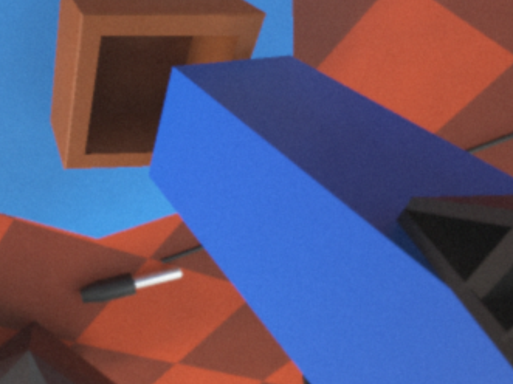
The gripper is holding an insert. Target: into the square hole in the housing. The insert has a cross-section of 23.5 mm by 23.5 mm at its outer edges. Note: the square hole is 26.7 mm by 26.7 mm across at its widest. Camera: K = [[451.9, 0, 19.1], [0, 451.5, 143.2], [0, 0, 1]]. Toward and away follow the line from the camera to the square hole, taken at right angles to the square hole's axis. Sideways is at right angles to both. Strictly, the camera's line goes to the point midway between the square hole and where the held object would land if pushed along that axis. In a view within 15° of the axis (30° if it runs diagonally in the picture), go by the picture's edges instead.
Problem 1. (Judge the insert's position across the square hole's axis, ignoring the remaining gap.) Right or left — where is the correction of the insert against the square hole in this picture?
Left
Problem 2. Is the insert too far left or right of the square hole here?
right
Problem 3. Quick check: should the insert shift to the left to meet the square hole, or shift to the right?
It should shift to the left.
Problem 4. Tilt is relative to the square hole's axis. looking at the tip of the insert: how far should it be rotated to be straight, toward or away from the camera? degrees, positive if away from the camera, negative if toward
+6.4°
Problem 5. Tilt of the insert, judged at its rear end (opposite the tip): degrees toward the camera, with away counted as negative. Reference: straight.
-6.4°
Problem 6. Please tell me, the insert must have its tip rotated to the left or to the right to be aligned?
To the right.
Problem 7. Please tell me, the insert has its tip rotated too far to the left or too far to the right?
Too far to the left.
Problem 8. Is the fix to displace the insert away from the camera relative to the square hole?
No
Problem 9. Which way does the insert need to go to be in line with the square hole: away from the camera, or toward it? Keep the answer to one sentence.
It needs to go toward the camera.
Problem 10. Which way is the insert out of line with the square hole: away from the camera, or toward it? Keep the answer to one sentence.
It is out of line away from the camera.
